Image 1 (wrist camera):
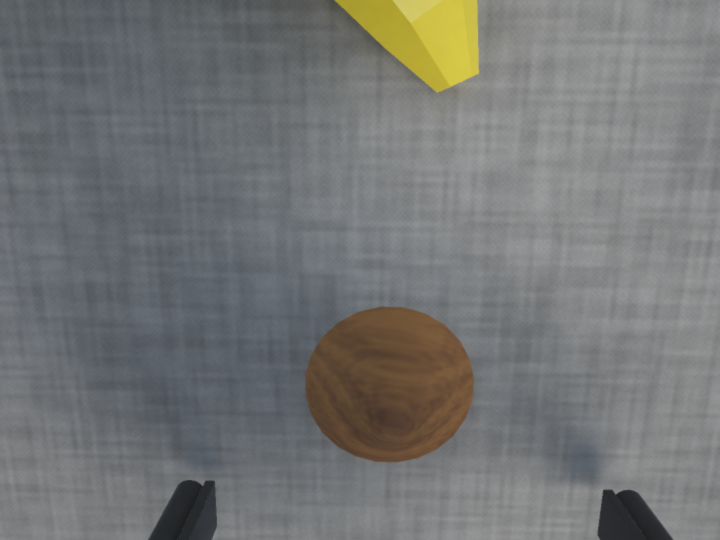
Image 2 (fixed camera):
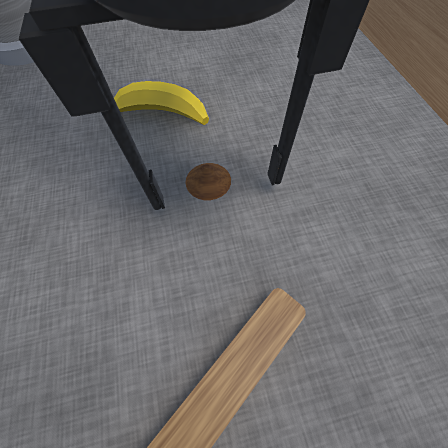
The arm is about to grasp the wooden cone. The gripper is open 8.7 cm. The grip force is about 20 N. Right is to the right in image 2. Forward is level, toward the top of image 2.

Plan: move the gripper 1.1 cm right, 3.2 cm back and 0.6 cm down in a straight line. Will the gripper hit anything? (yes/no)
no
